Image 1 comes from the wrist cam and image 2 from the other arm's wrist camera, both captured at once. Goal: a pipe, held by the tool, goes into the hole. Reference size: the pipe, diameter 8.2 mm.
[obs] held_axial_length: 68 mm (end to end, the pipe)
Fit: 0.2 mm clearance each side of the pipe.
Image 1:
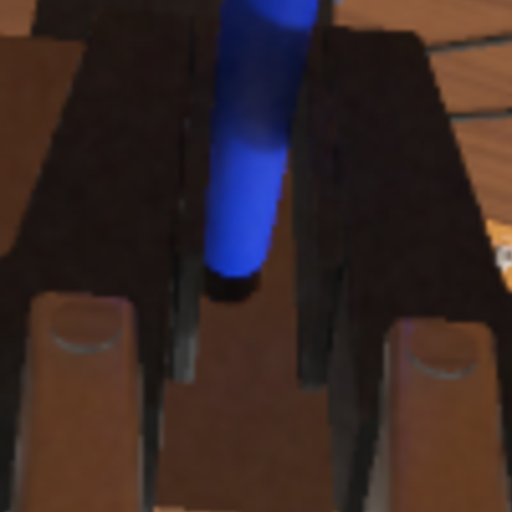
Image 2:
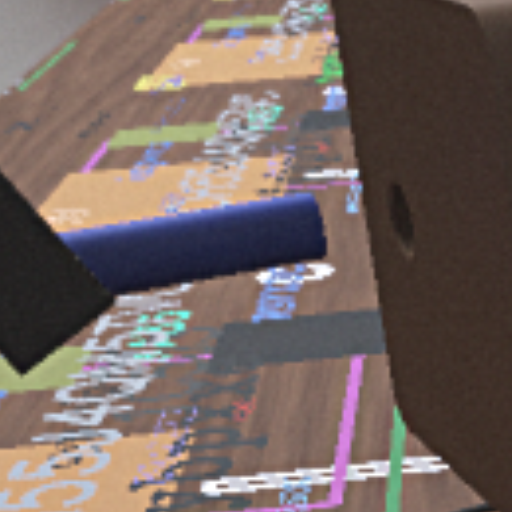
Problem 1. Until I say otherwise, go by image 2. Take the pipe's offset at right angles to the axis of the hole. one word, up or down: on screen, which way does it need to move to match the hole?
down
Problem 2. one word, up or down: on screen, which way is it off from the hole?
up
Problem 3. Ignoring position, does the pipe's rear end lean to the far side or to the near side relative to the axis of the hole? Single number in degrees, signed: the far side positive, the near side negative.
0
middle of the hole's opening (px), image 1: (227, 269)
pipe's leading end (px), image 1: (233, 244)
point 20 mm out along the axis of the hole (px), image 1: (237, 201)
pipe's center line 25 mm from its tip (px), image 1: (248, 146)
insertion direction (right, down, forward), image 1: [-0.06, 0.55, 0.83]
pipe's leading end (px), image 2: (316, 225)
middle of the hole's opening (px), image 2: (401, 219)
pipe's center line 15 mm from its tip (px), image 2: (191, 247)
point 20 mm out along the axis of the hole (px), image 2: (240, 248)
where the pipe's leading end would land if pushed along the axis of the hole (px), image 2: (399, 211)
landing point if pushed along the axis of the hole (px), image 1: (228, 277)
